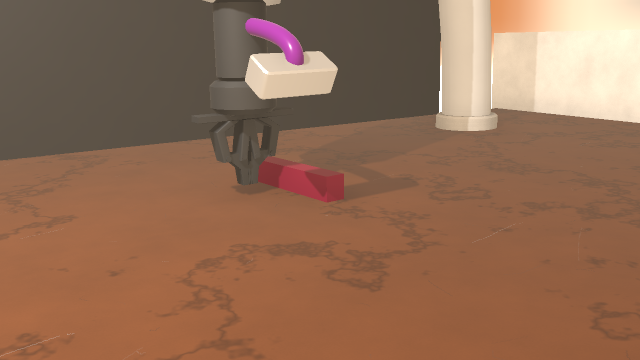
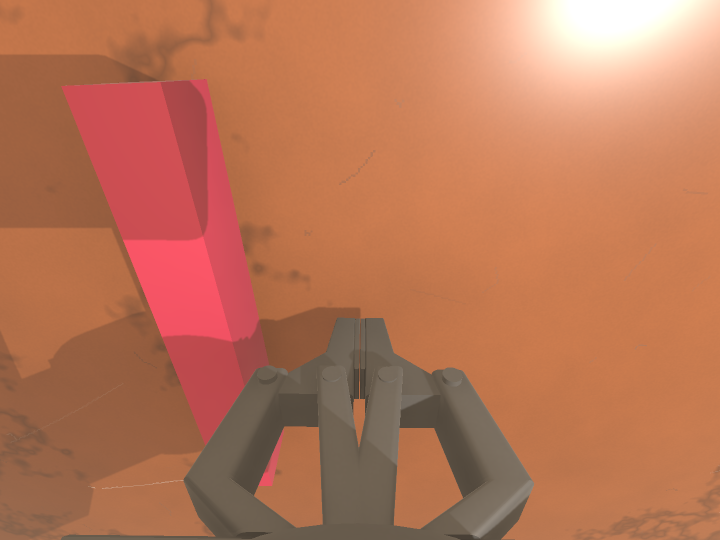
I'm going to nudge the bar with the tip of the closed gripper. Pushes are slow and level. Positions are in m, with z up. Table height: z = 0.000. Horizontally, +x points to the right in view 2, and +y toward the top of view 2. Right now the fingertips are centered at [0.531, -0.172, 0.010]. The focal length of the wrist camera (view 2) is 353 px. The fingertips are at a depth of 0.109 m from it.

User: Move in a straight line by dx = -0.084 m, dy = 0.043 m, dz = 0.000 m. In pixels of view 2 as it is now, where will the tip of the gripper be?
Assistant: [22, 196]

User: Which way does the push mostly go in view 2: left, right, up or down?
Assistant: left

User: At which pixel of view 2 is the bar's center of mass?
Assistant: [215, 326]

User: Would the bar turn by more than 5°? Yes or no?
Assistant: Yes

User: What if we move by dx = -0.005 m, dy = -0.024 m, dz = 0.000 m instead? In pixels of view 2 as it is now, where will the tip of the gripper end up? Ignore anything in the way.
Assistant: [344, 388]

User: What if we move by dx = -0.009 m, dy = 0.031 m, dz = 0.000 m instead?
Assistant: [324, 242]

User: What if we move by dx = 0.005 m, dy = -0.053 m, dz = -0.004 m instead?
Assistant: [373, 432]

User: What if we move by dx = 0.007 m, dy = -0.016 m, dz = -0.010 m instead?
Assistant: [379, 349]
